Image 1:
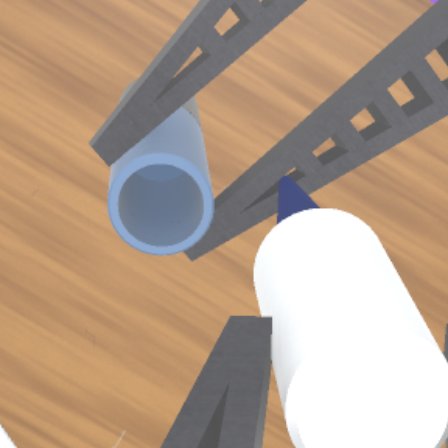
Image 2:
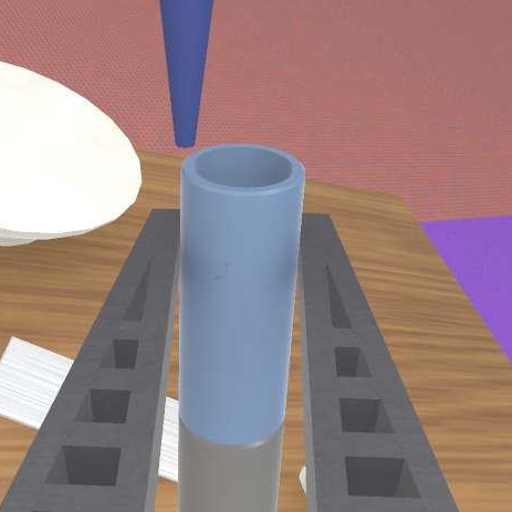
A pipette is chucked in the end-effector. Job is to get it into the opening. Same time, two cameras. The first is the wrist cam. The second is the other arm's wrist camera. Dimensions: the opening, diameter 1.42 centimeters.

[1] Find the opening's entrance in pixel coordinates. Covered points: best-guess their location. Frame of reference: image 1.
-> [161, 205]
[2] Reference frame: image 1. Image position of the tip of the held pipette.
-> [285, 183]
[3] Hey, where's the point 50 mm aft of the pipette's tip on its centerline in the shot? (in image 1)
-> [327, 290]
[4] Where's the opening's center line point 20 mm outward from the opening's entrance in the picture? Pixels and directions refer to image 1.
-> [162, 242]
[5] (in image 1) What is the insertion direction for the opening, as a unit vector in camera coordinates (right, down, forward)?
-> [-0.14, -0.39, 0.91]
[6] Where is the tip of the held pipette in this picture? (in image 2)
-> [185, 144]
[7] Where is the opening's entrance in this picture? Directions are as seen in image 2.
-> [243, 166]
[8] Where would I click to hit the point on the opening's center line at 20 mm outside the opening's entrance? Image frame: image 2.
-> [249, 24]
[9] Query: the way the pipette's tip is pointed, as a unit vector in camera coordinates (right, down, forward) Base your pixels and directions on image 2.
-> [-0.03, 0.87, 0.49]
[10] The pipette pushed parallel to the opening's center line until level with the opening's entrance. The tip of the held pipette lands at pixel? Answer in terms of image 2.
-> [184, 228]
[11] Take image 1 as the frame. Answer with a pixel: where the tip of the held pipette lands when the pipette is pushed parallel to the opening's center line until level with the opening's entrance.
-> [279, 165]
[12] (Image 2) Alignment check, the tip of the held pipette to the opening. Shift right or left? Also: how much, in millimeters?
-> Right, 7.5 mm
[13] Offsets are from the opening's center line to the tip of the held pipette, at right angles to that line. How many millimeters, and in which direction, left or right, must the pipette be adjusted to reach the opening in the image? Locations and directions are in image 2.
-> 7.5 mm, right
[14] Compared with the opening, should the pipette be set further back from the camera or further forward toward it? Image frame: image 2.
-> Further back
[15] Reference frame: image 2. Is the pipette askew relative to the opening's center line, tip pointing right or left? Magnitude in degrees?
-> 0.0°
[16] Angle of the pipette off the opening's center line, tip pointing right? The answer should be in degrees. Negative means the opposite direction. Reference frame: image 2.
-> 0.0
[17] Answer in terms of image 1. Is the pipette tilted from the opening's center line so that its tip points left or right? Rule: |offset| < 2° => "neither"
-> neither
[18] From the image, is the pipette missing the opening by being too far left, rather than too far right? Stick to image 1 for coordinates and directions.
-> No
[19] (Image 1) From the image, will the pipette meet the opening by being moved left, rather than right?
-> Yes
